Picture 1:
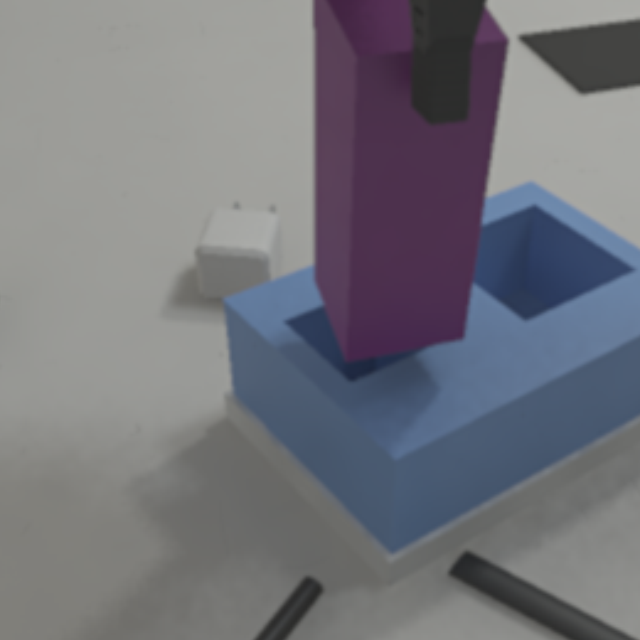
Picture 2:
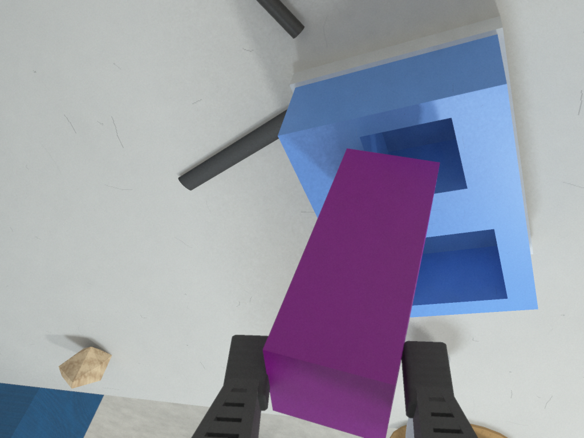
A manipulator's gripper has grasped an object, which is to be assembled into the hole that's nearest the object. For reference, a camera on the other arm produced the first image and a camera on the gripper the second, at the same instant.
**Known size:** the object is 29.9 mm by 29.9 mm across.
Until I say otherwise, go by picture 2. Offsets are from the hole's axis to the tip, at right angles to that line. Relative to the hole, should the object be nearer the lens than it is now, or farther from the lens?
Nearer

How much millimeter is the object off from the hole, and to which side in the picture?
8 mm to the left

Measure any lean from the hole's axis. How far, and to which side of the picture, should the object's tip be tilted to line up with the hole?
7° to the left

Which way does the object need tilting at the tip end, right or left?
Left

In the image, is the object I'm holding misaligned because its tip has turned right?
Yes

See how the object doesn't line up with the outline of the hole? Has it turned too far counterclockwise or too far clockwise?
clockwise

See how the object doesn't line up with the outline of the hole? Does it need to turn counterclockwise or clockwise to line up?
counterclockwise
